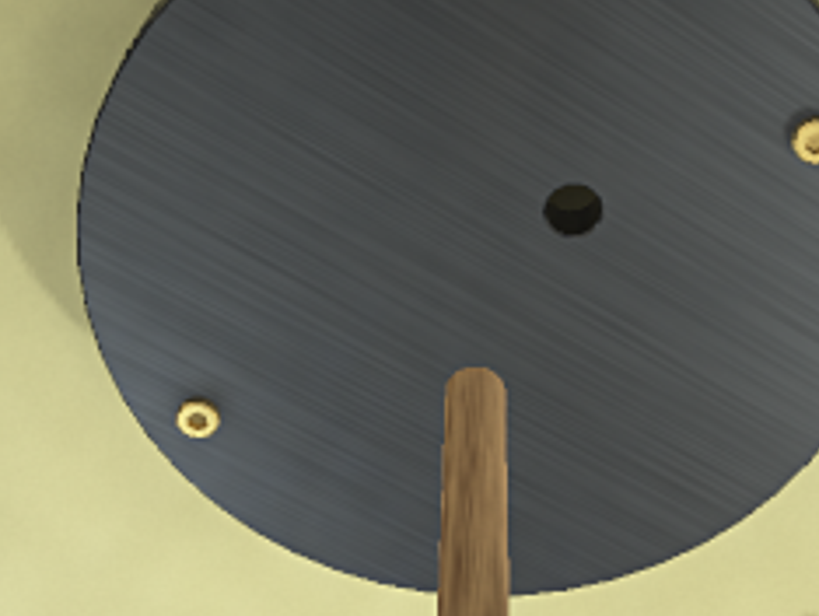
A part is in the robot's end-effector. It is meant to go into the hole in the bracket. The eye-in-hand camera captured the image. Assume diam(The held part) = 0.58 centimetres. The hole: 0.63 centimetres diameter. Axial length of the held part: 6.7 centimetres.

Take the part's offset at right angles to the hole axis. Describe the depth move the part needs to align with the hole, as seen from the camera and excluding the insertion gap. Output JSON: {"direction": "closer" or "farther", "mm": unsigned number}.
{"direction": "closer", "mm": 2.3}

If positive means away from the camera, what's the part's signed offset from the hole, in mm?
+2.3 mm

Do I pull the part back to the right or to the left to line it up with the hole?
right
